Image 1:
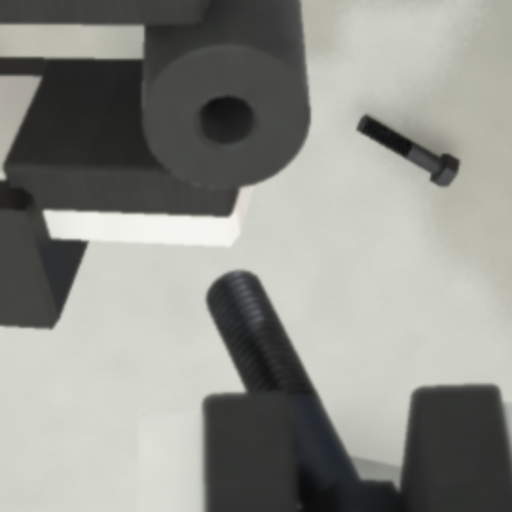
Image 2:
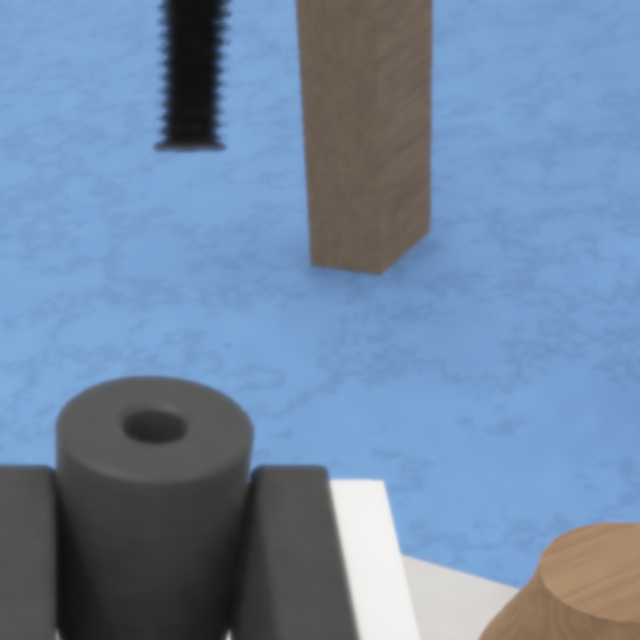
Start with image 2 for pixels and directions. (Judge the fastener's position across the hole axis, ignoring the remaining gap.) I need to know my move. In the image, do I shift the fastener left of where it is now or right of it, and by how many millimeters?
Left of it, 1 mm
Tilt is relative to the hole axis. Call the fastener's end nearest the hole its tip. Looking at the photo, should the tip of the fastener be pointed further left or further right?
It should be pointed further left.
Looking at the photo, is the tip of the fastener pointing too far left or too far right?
It's pointing too far right.
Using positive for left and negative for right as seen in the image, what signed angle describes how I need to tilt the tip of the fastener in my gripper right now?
2°
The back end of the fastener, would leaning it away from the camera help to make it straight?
No
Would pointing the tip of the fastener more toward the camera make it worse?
Yes
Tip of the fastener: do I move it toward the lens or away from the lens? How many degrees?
Away from the lens, 17°
